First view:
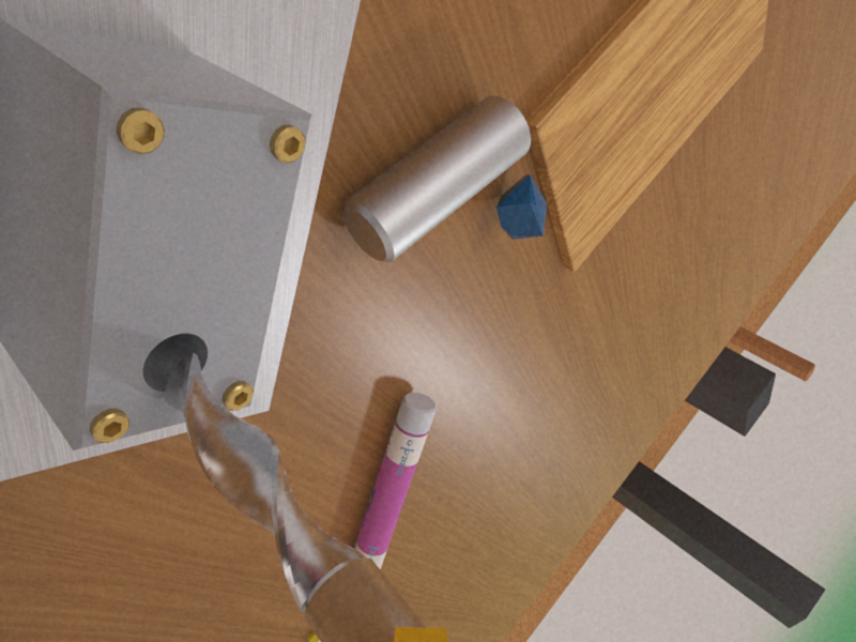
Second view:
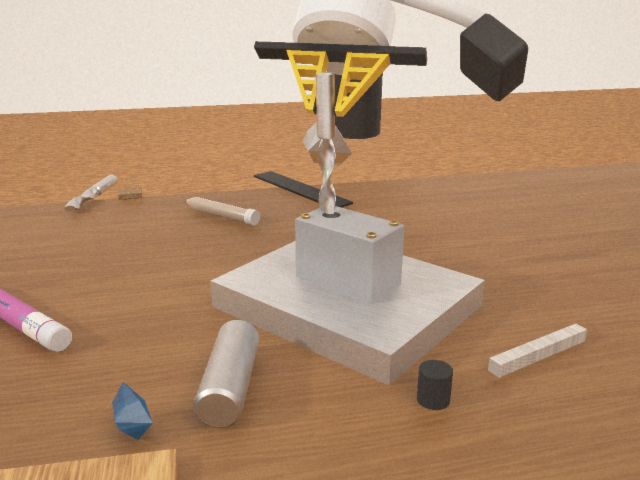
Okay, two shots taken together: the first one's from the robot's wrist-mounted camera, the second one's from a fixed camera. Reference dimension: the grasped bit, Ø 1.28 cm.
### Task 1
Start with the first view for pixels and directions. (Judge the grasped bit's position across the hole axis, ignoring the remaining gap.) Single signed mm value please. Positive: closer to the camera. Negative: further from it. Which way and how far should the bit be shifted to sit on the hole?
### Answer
2.8

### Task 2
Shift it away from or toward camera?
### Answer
Toward

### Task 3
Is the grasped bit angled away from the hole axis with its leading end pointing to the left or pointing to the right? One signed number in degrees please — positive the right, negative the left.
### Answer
+3.8

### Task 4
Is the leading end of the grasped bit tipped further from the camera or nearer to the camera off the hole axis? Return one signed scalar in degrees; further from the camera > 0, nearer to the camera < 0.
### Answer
-1.2

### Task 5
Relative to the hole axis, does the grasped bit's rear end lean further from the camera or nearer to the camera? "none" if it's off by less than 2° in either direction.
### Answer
none
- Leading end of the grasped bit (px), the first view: (181, 379)
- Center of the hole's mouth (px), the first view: (176, 362)
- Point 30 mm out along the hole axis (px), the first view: (260, 452)
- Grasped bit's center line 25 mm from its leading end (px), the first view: (243, 462)
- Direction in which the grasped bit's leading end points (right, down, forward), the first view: [-0.64, -0.53, 0.55]
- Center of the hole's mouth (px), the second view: (331, 214)
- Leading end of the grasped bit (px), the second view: (327, 211)
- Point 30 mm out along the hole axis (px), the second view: (331, 174)
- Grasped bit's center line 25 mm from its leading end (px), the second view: (326, 178)
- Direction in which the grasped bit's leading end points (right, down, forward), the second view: [0.02, 0.94, 0.33]
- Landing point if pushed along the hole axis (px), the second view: (327, 214)
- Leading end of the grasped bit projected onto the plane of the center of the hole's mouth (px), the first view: (177, 375)

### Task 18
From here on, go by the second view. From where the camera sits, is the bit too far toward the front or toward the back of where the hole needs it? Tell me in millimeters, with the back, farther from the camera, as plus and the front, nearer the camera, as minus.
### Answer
+1.3 mm

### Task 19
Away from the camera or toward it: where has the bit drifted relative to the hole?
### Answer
Away from it
